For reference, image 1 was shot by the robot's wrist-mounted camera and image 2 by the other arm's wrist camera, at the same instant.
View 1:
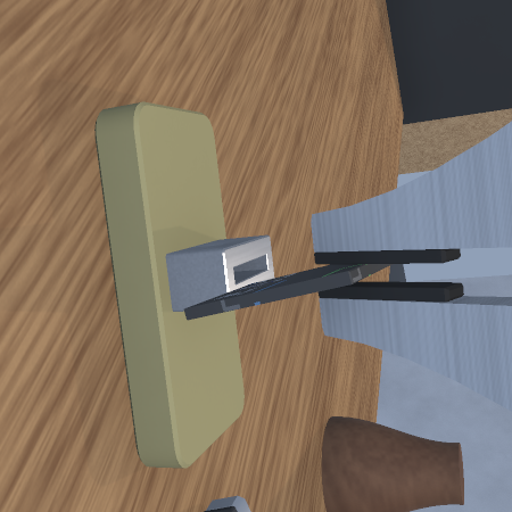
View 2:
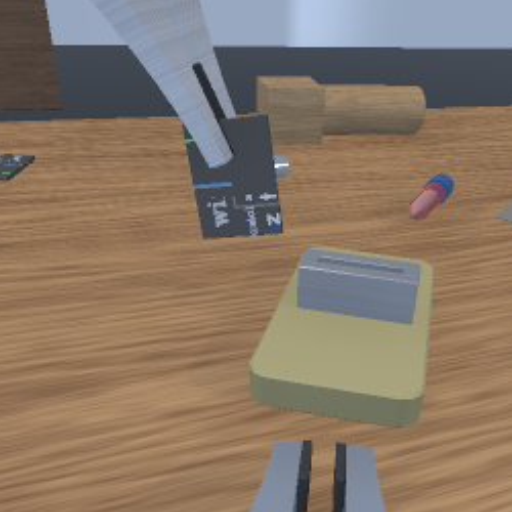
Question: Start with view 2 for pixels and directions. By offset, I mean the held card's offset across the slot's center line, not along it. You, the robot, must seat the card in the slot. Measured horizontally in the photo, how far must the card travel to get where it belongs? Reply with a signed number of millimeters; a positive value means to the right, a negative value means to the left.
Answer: +34.9 mm
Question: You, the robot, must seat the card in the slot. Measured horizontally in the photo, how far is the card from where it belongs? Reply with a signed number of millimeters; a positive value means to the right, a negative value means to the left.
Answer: -34.9 mm
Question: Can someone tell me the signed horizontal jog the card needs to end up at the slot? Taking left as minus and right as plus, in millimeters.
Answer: +34.9 mm
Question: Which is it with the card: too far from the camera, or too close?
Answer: Too far from the camera, 4.6 mm.
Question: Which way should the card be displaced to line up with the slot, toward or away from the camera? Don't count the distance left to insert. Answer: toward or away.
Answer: toward
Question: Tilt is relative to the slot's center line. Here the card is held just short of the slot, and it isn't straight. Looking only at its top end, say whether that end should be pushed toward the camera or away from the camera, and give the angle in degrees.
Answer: Toward the camera, 12°
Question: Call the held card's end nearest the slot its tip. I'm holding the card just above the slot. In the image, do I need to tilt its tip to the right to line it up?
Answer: No
